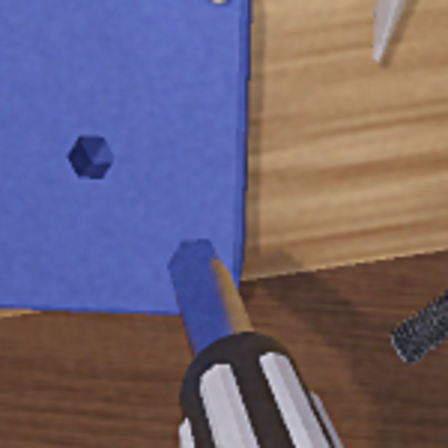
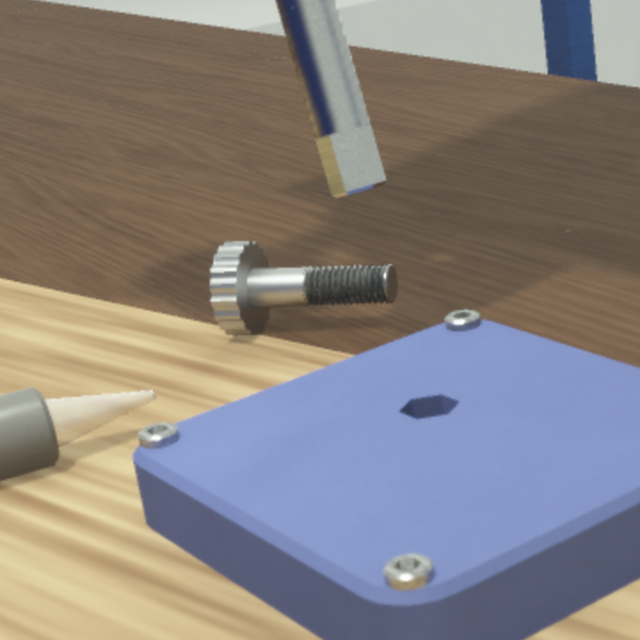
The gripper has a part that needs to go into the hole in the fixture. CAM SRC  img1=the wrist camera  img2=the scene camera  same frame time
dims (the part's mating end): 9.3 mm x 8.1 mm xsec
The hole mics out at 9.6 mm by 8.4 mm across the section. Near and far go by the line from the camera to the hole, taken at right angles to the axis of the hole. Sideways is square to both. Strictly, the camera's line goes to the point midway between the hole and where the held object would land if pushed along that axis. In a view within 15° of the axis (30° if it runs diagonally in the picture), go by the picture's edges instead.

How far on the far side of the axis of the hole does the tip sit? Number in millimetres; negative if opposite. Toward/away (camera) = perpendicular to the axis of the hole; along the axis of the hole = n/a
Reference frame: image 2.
26

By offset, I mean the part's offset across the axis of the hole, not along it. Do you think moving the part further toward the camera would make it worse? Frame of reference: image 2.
No

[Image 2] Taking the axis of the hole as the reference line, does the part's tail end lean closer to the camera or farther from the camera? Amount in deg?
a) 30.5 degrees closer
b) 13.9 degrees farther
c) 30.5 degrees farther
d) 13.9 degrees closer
b

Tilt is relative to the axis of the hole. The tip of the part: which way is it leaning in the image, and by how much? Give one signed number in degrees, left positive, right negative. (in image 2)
-7.9°

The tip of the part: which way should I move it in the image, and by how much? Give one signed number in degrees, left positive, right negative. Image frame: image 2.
7.9°

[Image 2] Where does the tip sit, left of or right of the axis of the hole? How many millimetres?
6 mm left
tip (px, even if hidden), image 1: (194, 262)
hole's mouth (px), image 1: (91, 157)
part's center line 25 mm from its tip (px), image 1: (218, 328)
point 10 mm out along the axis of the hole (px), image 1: (78, 172)
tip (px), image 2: (360, 191)
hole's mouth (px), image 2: (429, 406)
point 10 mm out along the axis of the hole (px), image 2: (421, 346)
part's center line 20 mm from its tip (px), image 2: (325, 71)
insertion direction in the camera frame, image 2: [0.12, 0.93, 0.35]
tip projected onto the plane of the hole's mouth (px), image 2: (383, 354)
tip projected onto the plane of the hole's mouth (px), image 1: (215, 206)
